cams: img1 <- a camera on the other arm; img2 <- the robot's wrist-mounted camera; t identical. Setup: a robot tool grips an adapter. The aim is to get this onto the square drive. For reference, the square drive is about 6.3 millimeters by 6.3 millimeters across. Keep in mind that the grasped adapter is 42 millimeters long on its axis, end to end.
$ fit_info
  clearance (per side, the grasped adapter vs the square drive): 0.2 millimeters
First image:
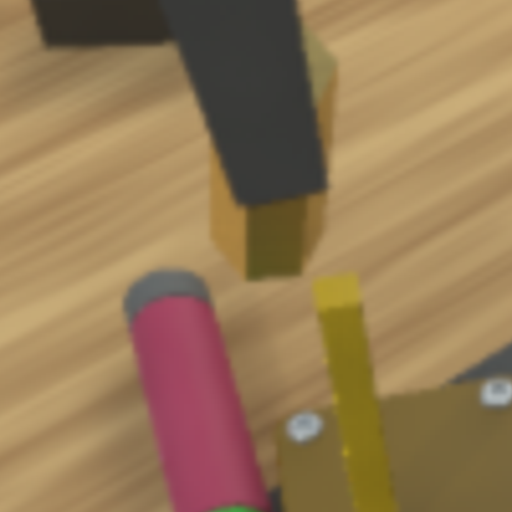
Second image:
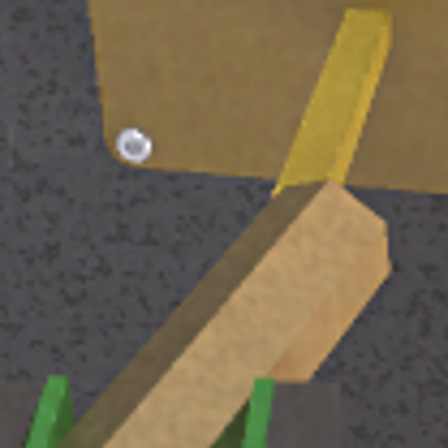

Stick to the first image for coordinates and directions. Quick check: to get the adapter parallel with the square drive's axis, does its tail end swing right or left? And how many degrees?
Left, 7.0 degrees
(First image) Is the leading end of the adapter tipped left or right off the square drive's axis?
Left
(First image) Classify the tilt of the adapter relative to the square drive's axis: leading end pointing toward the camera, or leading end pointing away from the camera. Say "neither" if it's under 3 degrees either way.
Away
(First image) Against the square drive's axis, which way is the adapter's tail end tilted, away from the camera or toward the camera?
Toward
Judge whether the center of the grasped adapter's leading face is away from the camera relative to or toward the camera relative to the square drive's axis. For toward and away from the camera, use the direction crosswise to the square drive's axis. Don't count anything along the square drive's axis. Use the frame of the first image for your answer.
Away
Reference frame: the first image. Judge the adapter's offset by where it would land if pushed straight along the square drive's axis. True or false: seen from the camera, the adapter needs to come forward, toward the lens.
True
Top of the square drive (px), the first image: (336, 290)
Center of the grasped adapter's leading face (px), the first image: (267, 237)
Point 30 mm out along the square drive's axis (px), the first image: (305, 121)
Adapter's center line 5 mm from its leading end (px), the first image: (268, 219)
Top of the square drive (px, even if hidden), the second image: (285, 251)
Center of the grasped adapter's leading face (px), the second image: (337, 227)
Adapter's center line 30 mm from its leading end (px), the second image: (184, 415)
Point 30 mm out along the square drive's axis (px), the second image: (219, 428)
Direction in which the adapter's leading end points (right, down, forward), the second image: [0.48, -0.55, 0.68]
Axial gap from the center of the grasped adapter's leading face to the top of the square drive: 5.0 mm
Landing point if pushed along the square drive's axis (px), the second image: (346, 202)
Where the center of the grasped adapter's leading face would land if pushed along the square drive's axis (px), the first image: (273, 263)
